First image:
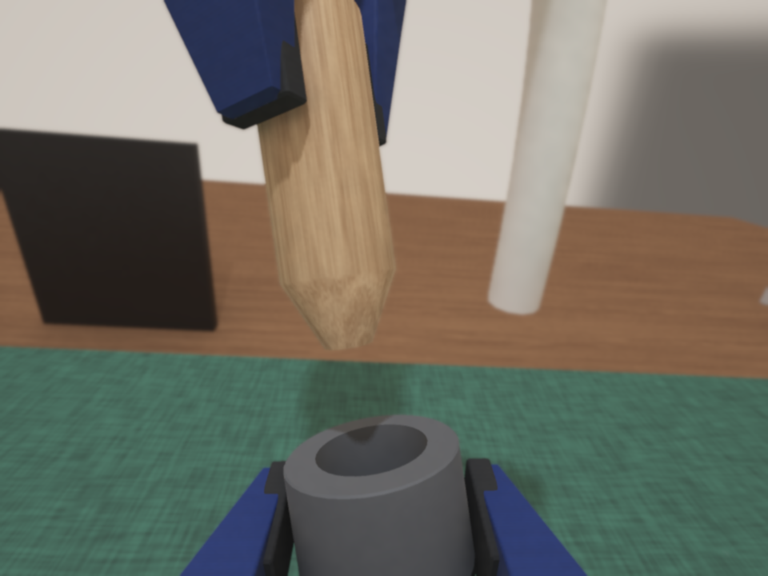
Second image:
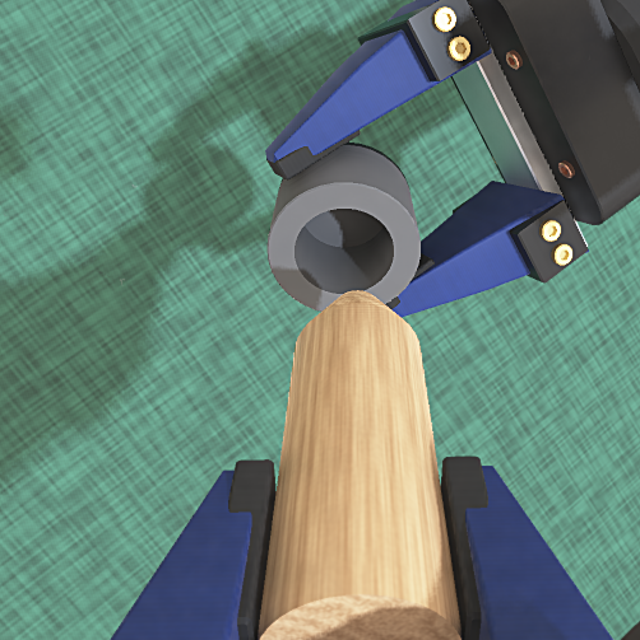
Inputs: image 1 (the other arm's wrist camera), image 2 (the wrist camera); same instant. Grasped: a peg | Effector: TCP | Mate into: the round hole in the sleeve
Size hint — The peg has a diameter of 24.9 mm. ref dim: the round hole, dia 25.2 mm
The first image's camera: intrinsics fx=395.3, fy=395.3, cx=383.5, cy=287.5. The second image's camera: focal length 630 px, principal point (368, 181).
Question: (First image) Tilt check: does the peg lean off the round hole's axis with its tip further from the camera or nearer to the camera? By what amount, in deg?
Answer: 0.6 degrees nearer
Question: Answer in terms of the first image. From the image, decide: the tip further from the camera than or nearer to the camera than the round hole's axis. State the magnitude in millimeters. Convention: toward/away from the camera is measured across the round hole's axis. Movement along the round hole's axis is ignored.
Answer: 2.2 mm nearer
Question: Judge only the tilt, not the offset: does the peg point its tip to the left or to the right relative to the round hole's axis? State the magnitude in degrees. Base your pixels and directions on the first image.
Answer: 0.4 degrees left
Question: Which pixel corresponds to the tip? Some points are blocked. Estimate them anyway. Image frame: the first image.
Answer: (348, 344)
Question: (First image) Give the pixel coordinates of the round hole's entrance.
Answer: (371, 447)
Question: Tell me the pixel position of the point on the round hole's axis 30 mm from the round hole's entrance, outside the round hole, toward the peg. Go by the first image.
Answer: (352, 315)
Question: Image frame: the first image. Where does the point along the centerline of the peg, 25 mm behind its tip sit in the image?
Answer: (332, 230)
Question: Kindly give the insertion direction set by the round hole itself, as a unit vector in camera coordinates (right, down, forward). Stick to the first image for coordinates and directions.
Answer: [0.14, 0.99, 0.03]
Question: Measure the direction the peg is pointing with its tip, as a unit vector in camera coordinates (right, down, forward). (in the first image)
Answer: [0.14, 0.99, 0.02]
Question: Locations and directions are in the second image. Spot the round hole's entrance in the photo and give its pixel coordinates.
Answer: (344, 252)
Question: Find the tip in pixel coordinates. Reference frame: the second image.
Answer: (357, 310)
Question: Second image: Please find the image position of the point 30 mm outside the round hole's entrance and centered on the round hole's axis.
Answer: (344, 327)
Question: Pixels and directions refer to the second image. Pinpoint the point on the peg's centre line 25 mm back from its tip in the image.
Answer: (357, 393)
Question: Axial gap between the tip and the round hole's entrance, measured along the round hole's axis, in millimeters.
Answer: 23.9 mm
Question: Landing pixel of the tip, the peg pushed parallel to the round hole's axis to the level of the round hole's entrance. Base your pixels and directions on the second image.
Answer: (355, 253)
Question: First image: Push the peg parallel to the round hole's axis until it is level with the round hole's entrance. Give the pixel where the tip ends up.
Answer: (364, 452)
